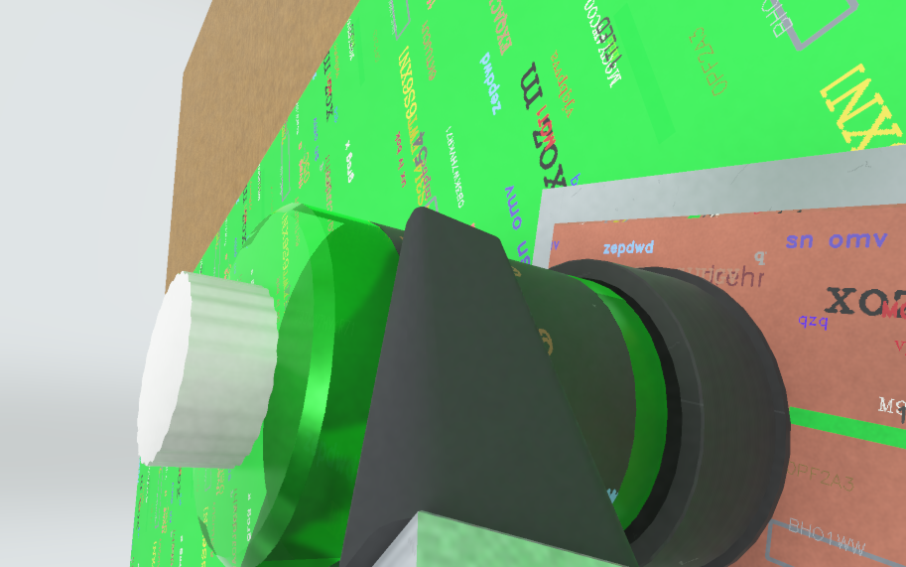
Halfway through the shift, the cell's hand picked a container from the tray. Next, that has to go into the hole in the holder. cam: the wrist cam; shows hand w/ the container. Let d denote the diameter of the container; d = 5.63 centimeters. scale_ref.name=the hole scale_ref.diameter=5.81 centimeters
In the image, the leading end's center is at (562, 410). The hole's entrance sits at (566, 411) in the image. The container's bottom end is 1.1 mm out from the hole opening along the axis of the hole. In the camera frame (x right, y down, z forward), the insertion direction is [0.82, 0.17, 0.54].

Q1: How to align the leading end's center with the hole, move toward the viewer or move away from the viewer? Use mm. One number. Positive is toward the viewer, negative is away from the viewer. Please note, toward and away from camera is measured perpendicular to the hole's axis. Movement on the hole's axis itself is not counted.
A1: 0.0
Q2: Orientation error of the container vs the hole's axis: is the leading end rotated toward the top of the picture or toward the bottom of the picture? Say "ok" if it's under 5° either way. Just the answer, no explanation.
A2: ok
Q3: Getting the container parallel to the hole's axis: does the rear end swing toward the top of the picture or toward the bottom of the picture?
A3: down
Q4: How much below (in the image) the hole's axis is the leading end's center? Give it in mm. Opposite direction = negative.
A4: -0.2
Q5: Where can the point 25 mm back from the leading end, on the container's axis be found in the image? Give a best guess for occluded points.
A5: (468, 399)
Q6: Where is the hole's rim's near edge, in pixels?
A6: (682, 419)
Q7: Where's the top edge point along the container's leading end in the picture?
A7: (568, 290)
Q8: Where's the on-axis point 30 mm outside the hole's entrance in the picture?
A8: (450, 404)
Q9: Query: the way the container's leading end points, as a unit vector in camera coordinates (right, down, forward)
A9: [0.82, 0.20, 0.54]
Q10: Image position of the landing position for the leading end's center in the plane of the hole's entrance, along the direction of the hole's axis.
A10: (566, 410)
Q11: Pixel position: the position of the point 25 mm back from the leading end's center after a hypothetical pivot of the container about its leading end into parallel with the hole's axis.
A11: (467, 404)
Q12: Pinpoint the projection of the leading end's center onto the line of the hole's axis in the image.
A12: (562, 411)
